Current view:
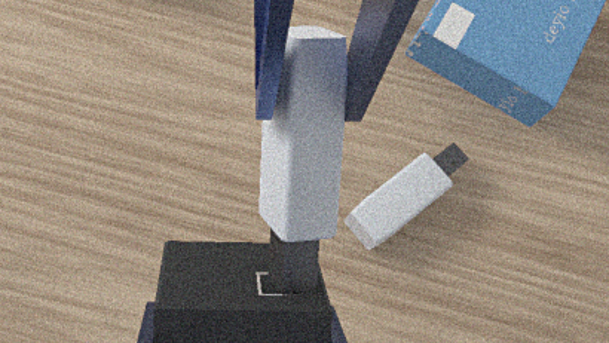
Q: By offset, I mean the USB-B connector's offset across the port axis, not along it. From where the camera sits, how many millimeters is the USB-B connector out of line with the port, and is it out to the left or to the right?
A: 2.5 mm, to the right
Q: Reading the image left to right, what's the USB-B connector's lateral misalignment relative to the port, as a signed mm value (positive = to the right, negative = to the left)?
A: +2.5 mm
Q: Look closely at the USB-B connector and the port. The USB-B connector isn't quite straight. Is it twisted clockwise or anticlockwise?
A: anticlockwise
